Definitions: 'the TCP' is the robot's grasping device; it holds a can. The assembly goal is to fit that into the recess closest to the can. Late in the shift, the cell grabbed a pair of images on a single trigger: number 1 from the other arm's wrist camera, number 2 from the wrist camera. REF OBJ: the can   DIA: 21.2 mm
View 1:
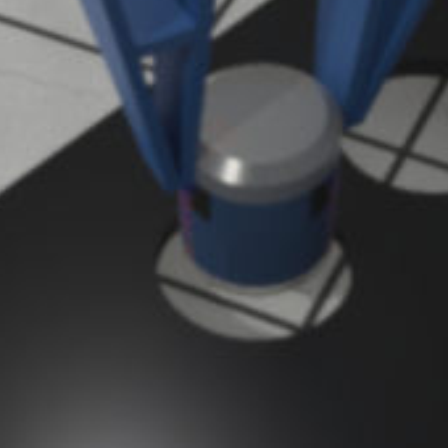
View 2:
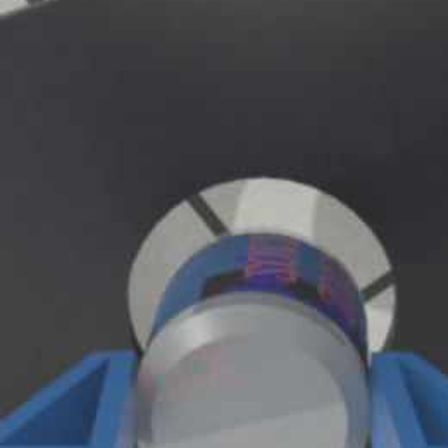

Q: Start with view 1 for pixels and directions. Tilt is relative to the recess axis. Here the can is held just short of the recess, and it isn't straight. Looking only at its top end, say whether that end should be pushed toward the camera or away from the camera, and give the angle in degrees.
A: Away from the camera, 2°
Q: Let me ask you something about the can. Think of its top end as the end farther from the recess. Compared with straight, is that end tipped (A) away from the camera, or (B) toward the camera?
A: B
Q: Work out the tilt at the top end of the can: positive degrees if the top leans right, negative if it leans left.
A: -2°
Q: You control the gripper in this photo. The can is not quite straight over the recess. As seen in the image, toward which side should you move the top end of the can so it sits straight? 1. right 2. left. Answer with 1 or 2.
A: 1
